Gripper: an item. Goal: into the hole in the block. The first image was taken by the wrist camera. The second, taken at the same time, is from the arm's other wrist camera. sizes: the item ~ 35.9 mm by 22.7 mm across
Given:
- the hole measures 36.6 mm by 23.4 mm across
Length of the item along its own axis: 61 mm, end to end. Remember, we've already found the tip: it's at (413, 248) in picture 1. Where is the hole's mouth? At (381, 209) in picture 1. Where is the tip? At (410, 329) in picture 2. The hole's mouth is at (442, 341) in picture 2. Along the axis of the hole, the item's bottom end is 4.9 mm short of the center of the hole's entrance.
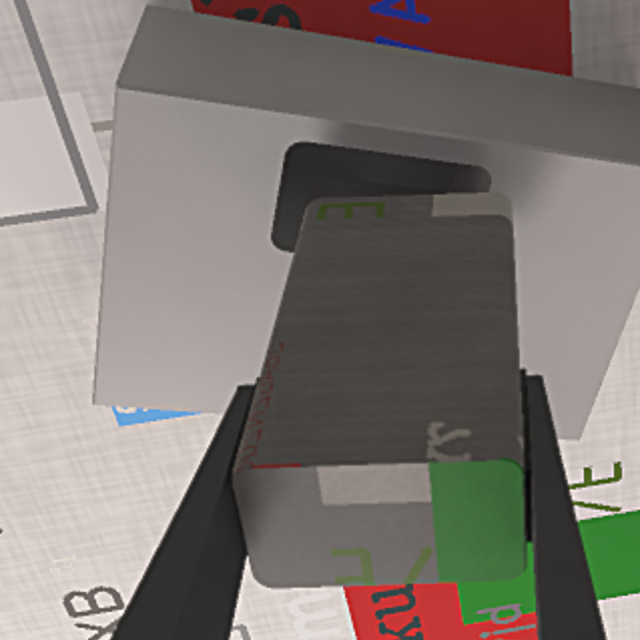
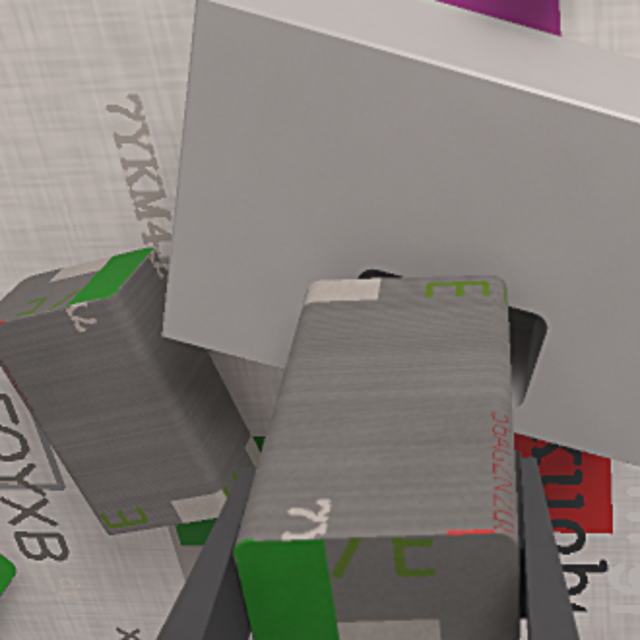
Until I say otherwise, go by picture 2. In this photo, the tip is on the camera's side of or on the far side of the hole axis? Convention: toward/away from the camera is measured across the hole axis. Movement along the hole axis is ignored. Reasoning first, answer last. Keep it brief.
Picture 2: tip at (410, 329), hole at (442, 341)
Picture 1: tip at (413, 248), hole at (381, 209)
Let g be the gap along the axis, d the offset away from picture 2's camera, and s the offset to the right in picture 2
s ≈ -6.4 mm
In picture 2 it looks -0.6 mm out along the axis: 0.57 g + 0.82 d + 0.02 s = -0.6
In picture 1 it looks 7.4 mm out along the axis: 0.56 g - 0.8 d - 0.24 s = 7.4
Solving: g = 4.8 mm, d = -3.9 mm
Answer: camera's side

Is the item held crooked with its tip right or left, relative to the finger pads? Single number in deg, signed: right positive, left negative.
0

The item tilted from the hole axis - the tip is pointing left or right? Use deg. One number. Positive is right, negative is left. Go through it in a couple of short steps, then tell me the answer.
Tip at (410, 329)
50 mm back along its center line: (388, 533)
If it were straight, that would be at (343, 524)
The difference has a component of 46.1 px right
At about 7.18 px/mm, that's 46.1 / 7.18 = 6.4 mm
Its tail end leans asin(6.4 / 50) = 7° that way, so its tip points left
Answer: -7

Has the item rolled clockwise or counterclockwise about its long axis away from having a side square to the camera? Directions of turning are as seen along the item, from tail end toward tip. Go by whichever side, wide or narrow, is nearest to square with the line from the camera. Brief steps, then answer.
Across its tip, its midline runs from (312, 332) to (508, 326)
Square to the camera, that would run from (312, 319) to (507, 338)
So it's rolled about 9° counterclockwise
Answer: counterclockwise

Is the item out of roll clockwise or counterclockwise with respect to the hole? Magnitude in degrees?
counterclockwise, 16 deg

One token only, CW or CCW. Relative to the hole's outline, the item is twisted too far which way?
CCW

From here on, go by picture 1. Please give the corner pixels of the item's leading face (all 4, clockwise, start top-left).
(304, 197), (512, 191), (515, 295), (319, 302)

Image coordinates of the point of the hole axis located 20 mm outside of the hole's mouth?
(386, 278)

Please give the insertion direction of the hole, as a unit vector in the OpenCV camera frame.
[-0.15, -0.52, 0.84]

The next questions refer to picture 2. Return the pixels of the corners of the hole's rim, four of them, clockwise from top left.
(360, 264), (551, 317), (519, 413), (339, 364)

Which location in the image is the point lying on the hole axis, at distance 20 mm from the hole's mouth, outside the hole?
(424, 406)

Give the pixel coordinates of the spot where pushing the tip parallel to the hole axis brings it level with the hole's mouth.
(415, 315)

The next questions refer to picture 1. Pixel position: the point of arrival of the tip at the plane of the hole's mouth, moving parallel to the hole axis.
(411, 232)
